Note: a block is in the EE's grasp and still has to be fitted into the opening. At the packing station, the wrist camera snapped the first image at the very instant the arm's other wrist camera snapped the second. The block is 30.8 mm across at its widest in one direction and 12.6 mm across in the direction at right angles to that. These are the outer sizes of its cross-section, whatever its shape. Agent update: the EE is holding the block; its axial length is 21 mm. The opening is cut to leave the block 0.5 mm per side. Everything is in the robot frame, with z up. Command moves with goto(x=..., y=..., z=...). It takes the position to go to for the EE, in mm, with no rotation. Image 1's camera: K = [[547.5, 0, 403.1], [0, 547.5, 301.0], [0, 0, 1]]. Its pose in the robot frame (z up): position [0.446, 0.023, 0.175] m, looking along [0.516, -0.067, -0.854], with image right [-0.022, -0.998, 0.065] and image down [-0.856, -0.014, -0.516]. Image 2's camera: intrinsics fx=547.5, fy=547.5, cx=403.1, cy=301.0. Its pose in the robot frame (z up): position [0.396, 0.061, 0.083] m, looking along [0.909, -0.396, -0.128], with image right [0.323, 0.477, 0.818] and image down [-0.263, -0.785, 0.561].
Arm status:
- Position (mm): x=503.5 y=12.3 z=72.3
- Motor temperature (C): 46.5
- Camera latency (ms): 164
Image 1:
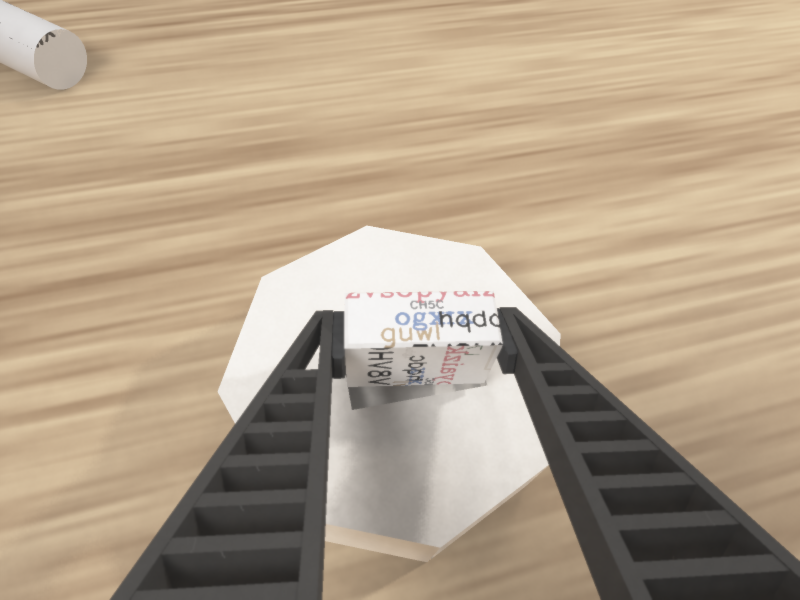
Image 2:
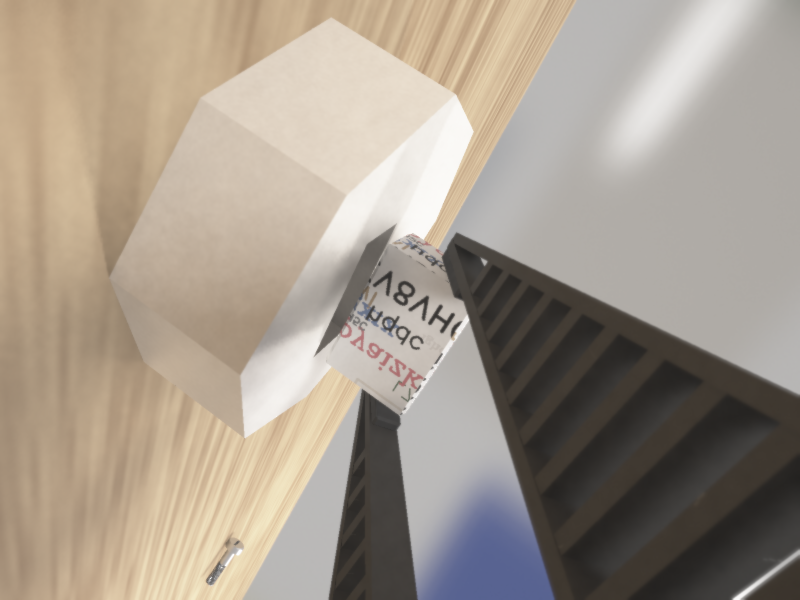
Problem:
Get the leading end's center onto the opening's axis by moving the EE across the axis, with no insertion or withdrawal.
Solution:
goto(x=502.1, y=12.1, z=72.3)
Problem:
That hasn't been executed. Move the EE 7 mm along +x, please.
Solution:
goto(x=510.5, y=12.3, z=72.3)
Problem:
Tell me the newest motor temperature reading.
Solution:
46.5 C
